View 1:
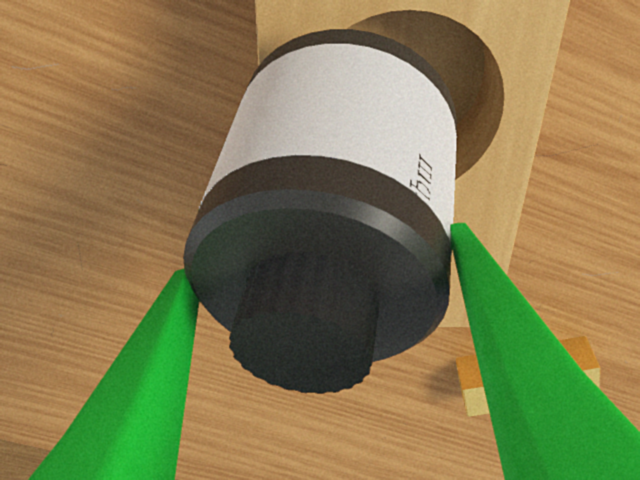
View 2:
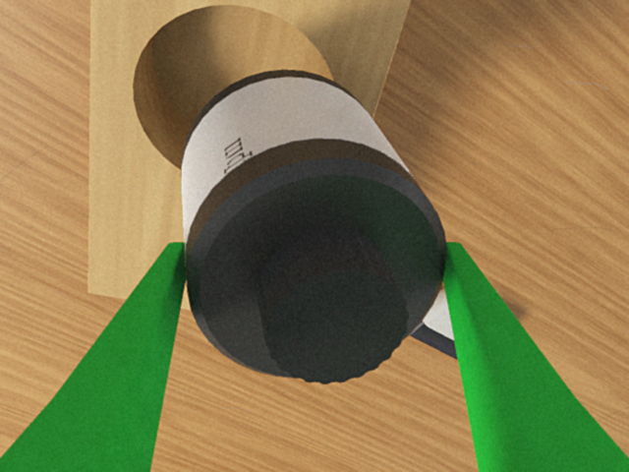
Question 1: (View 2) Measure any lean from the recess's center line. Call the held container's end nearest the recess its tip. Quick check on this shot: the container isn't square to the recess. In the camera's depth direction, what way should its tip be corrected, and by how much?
Toward the camera, 10°
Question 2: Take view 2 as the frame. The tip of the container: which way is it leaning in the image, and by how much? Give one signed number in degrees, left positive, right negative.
10°
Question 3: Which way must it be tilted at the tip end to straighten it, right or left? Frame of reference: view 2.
right
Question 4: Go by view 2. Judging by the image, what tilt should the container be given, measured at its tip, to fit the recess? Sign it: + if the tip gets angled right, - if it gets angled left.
10°
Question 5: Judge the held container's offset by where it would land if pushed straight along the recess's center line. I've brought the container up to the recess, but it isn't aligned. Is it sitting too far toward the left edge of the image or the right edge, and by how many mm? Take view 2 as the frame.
The right edge, 13.1 mm
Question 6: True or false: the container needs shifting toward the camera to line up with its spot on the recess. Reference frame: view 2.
True
